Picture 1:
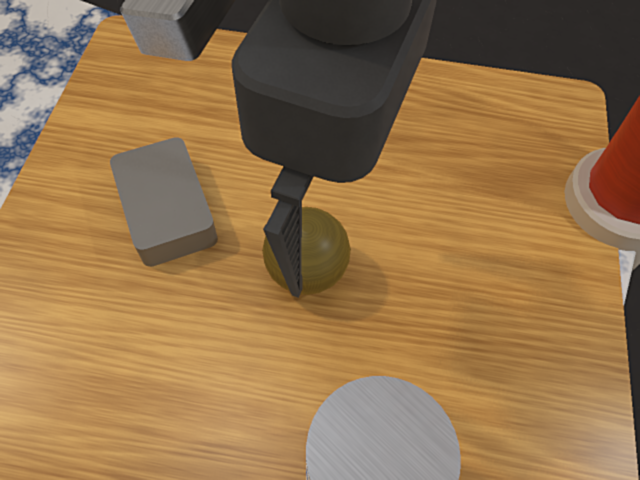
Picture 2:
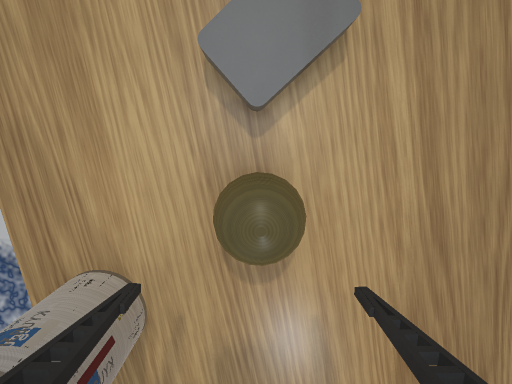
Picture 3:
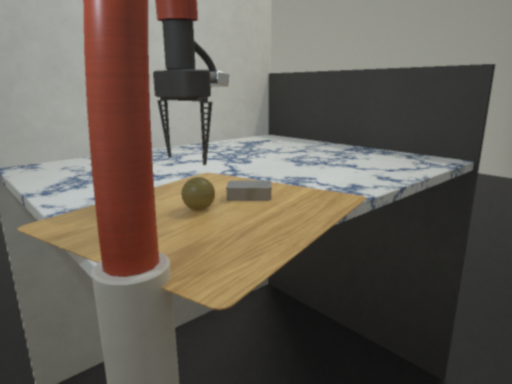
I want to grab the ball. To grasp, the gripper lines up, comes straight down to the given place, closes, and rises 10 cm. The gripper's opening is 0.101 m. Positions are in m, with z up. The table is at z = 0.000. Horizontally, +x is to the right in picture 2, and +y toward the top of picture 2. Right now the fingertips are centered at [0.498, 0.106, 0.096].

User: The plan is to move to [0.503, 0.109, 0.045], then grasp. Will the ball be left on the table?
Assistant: Yes.

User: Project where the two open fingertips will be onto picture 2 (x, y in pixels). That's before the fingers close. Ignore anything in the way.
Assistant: [178, 245] and [334, 247]

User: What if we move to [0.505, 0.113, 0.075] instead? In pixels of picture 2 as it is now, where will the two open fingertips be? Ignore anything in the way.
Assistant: [169, 256] and [355, 259]

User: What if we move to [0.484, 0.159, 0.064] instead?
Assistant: [131, 170] and [314, 174]

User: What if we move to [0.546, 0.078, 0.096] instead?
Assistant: [244, 339] and [448, 341]

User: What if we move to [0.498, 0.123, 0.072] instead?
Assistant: [155, 237] and [340, 241]

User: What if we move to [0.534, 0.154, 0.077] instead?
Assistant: [219, 182] and [415, 186]

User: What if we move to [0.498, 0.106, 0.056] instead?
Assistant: [166, 255] and [331, 258]

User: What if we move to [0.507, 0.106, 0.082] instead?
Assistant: [170, 274] and [362, 276]
